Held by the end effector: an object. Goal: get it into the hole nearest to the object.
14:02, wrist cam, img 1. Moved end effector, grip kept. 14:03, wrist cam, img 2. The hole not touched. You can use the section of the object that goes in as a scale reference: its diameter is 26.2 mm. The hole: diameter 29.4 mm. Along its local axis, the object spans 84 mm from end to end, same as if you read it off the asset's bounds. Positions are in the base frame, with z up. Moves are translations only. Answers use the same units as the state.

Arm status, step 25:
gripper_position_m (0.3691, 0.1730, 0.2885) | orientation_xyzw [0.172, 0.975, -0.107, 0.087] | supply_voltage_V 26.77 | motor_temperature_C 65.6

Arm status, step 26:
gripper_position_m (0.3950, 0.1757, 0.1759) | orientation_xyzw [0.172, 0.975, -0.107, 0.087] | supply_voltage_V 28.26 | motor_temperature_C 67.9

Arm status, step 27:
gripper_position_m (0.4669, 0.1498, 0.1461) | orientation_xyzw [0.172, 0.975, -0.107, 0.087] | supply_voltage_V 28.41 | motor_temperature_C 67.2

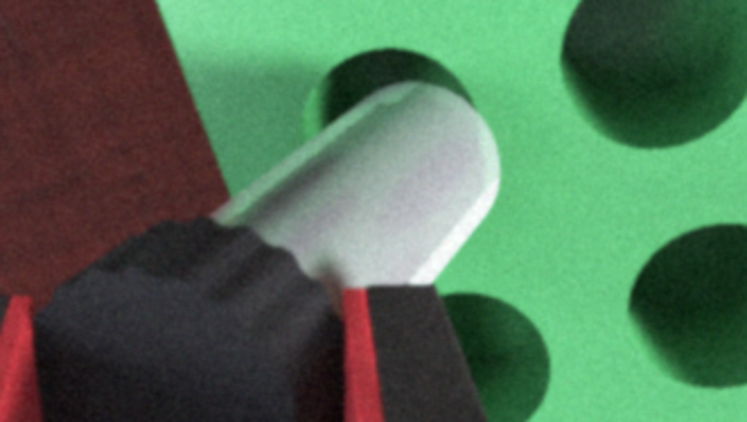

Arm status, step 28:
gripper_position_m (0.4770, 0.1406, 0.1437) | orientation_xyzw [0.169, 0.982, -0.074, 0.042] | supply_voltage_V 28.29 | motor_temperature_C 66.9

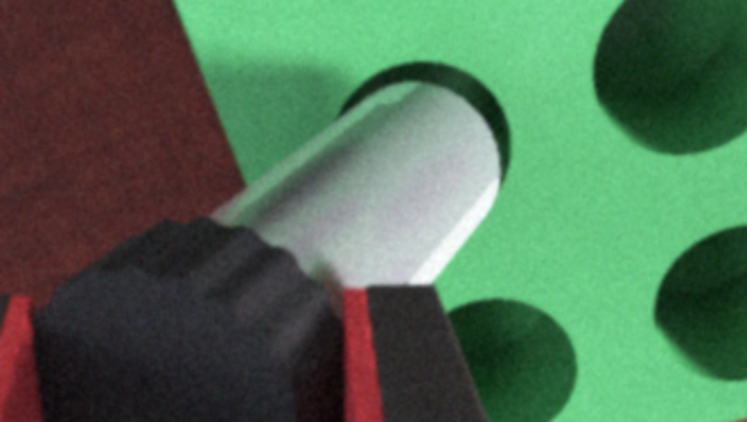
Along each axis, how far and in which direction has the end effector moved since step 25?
(0.1079, -0.0324, -0.1448)

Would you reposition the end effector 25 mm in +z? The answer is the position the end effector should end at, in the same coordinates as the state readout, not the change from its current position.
(0.4770, 0.1406, 0.1687)
